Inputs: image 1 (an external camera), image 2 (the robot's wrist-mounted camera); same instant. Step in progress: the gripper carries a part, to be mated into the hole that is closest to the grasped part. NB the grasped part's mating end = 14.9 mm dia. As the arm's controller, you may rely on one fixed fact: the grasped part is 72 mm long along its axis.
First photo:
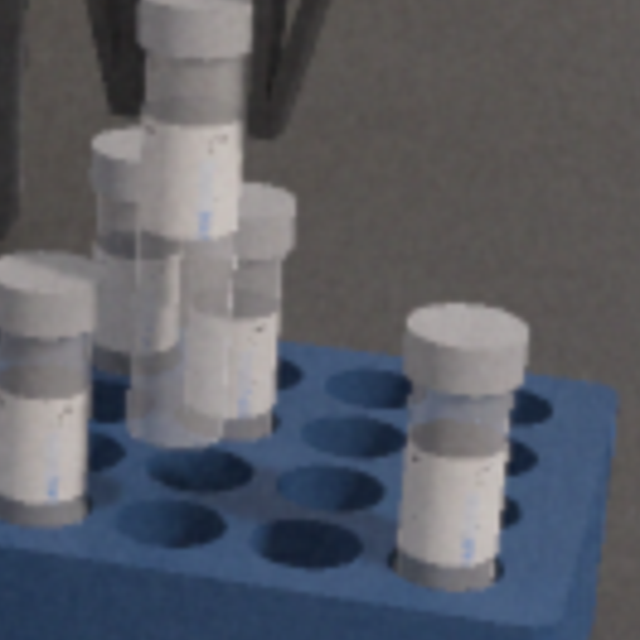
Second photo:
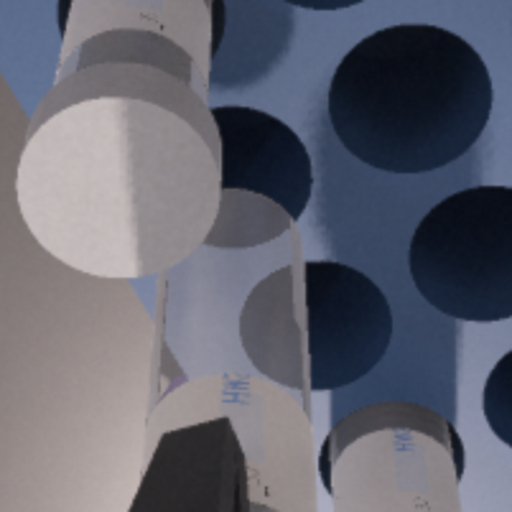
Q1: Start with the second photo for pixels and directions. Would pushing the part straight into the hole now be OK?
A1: Yes. It's lined up and straight, so guide it straight in.
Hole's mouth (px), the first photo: (170,523)
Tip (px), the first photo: (175,433)
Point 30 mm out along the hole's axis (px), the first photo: (180,349)
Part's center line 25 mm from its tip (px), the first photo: (183,285)
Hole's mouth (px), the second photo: (232,178)
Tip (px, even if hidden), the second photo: (231,247)
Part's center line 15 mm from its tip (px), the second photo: (230,323)
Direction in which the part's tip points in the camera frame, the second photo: [0.00, -0.50, 0.87]
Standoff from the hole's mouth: 15.7 mm
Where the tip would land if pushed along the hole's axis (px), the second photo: (232,179)
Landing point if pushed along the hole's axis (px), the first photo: (170,523)
